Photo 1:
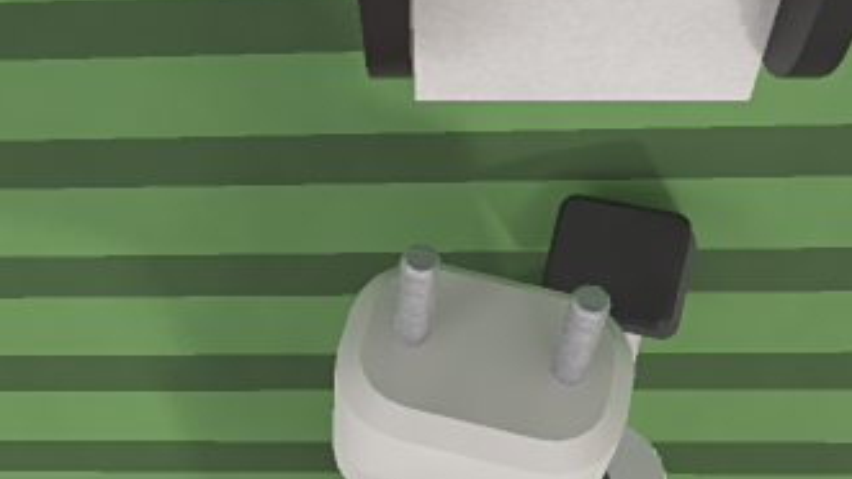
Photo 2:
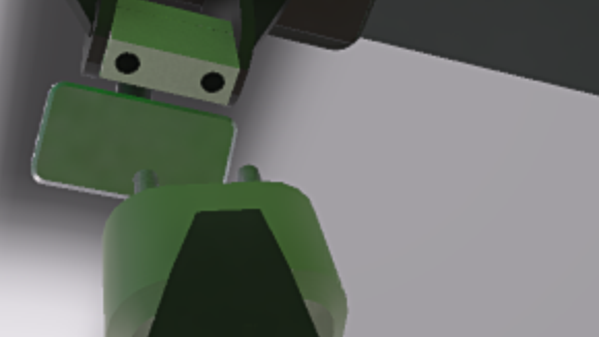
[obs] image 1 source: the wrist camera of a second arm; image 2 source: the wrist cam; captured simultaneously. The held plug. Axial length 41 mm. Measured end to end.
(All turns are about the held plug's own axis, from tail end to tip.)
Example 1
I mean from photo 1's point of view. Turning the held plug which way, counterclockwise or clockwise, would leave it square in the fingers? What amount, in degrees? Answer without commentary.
clockwise, 6 degrees
